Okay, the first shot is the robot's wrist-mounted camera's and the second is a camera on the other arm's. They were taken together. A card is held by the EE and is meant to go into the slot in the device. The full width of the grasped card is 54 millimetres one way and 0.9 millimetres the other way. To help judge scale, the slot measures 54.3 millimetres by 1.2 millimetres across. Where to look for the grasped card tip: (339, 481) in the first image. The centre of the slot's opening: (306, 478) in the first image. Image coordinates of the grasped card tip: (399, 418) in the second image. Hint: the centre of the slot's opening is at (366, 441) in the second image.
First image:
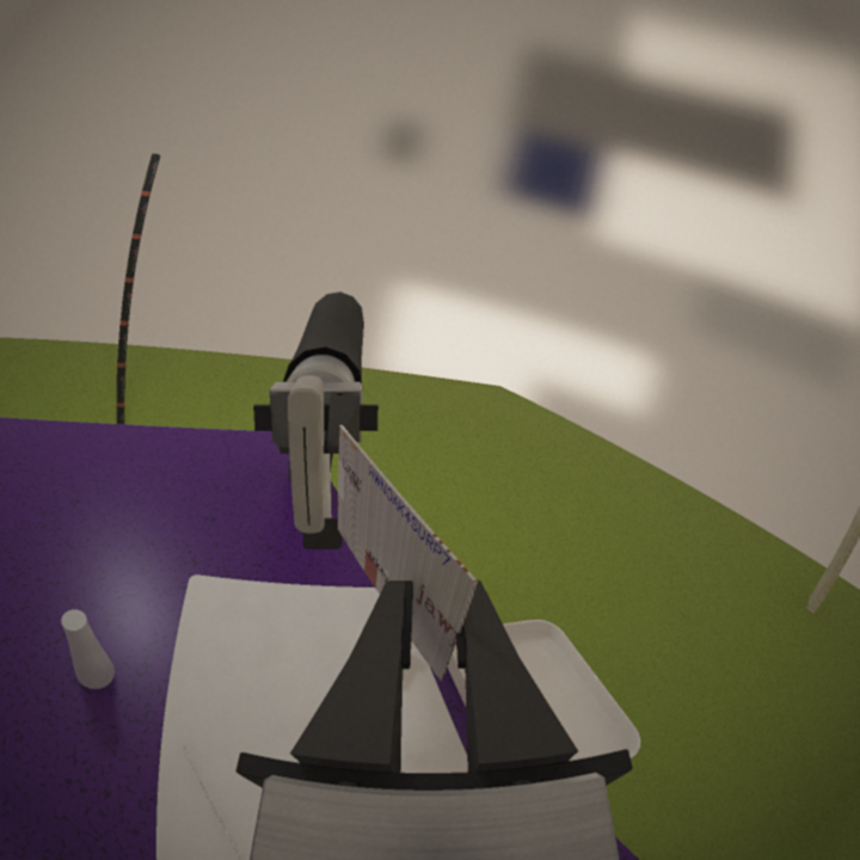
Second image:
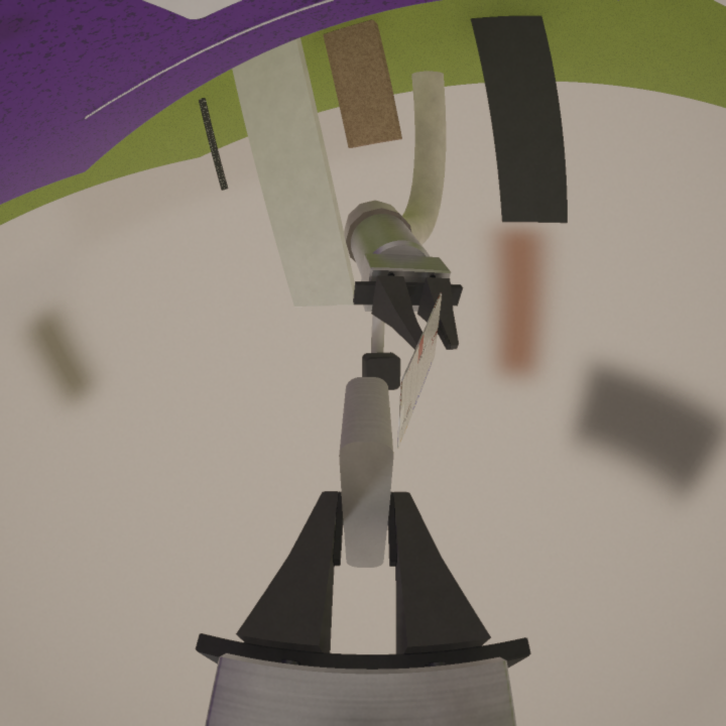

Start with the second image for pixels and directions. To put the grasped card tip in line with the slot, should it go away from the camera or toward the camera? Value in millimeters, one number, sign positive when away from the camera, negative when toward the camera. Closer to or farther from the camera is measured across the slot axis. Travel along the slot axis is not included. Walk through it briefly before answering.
The second image: tip at (399, 418), slot at (366, 441)
The first image: tip at (339, 481), slot at (306, 478)
Let g be the gap along the axis, d the offset away from the second image's camera, and s the offset to the right in the second image
s ≈ 15.7 mm
In the second image it looks 11.6 mm out along the axis: 0.68 g - 0.73 d + 0.06 s = 11.6
In the first image it looks -1.5 mm out along the axis: 0.42 g - 0.9 d - 0.11 s = -1.5
Solving: g = 30.9 mm, d = 14.2 mm
Answer: -14.2
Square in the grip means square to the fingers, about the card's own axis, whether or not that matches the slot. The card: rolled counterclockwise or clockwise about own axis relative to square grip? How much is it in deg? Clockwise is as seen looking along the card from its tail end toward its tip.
10° clockwise
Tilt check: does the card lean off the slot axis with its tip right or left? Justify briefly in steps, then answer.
Tip at (399, 418)
50 mm back along its center line: (424, 358)
If it were straight, that would be at (393, 368)
The difference has a component of 30.7 px right
At about 1.6 px/mm, that's 30.7 / 1.6 = 19.2 mm
Its tail end leans asin(19.2 / 50) = 23° that way, so its tip points left
Answer: left
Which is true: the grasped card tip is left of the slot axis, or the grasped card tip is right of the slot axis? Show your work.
Tip at (399, 418), slot at (366, 441)
Gap along the axis ≈ 30.6 mm
Pushed straight in, it lands at (404, 461)
Its miss has a component of 36.6 px right
Scale that way ≈ 2.33 px/mm
Offset = 36.6 / 2.33 = 15.7 mm
Answer: right
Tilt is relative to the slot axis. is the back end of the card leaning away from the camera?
no
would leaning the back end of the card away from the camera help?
yes
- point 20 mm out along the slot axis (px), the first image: (303, 496)
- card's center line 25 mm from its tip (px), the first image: (364, 517)
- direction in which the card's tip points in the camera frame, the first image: [-0.53, -0.44, 0.73]
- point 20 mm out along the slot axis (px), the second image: (366, 411)
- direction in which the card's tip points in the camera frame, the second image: [-0.39, 0.61, -0.69]
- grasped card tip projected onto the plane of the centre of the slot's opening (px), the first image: (339, 455)
